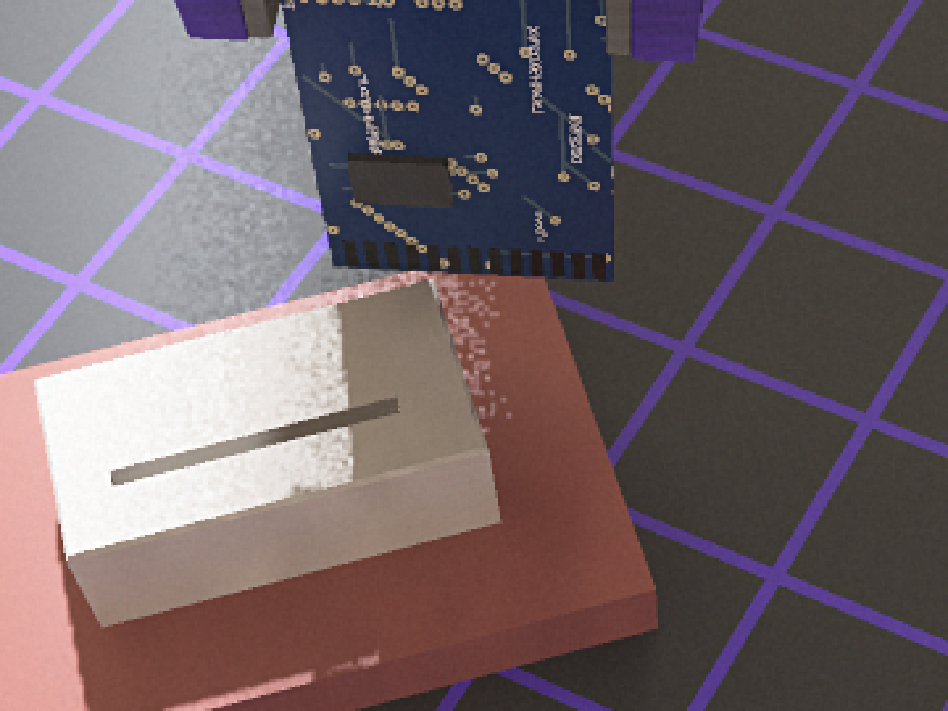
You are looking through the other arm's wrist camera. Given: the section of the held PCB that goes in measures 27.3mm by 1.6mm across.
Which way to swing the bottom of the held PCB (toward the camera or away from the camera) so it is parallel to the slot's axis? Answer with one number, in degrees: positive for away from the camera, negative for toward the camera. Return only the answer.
-1
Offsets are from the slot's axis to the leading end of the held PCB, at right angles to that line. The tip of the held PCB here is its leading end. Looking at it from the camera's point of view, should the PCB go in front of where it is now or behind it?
front
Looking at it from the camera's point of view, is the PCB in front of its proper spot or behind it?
behind
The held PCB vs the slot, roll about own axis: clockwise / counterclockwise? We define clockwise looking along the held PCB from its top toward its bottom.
clockwise
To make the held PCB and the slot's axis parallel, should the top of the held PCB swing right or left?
left
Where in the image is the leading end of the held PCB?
[473, 269]
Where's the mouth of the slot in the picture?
[255, 441]
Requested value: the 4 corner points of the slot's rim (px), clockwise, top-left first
[108, 470], [396, 396], [400, 412], [111, 486]
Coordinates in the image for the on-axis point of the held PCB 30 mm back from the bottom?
[447, 18]
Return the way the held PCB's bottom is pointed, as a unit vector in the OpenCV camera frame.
[0.01, 0.45, 0.89]
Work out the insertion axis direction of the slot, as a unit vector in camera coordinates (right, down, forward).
[0.05, 0.46, 0.89]
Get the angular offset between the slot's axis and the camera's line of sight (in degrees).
40 deg
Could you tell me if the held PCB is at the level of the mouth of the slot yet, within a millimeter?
yes
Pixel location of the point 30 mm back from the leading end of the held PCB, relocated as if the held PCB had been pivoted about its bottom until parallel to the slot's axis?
[432, 16]
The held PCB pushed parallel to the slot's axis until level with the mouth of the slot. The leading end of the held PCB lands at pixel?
[474, 274]
